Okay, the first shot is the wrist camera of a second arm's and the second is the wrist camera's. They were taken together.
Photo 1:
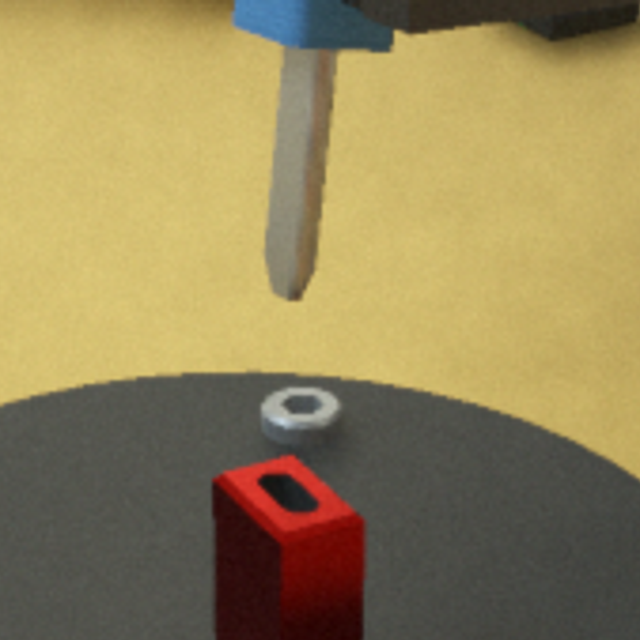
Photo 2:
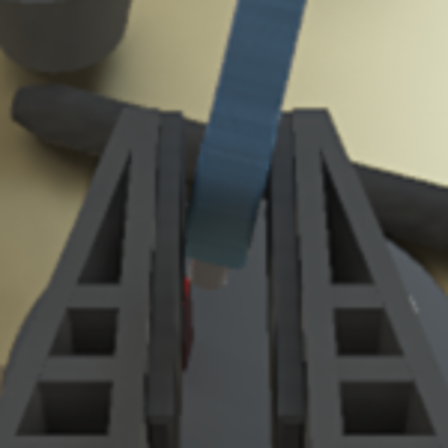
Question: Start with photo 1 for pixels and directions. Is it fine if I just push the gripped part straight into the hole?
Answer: No. Swing the gripped part's top 5° to the left and 13° nearer to the camera, pivoting on its tip. Shift the gripped part 0.76 cm nearer to the camera. Then slide it straight in.
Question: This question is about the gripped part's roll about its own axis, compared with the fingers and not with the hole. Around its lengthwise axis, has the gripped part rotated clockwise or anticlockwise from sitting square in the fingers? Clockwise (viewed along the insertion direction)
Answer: Clockwise
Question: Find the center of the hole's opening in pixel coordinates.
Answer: (288, 492)
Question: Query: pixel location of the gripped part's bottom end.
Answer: (286, 296)
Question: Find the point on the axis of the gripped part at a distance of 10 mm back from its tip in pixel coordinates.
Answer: (305, 97)
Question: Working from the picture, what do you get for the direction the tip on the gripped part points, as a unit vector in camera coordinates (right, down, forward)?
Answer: [-0.11, 0.89, 0.44]
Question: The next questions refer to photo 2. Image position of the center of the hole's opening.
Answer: (155, 287)
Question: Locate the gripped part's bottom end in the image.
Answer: (205, 285)
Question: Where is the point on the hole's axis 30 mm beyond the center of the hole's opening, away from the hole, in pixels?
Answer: (139, 114)
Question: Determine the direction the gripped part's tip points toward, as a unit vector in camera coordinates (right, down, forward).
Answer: [-0.10, 0.45, 0.89]
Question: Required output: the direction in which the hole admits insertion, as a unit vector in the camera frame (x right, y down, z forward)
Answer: [0.01, 0.63, 0.78]
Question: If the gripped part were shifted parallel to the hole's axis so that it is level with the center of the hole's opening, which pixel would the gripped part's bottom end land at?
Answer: (206, 321)
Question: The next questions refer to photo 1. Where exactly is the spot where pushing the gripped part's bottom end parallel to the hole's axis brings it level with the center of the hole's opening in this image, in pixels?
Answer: (285, 420)
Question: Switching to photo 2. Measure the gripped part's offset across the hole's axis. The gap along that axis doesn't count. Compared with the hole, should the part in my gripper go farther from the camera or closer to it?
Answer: It should go farther from the camera.
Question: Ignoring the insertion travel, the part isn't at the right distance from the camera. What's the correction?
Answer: Move it farther from the camera.
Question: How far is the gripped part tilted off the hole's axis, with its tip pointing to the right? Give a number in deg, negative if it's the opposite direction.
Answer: -6
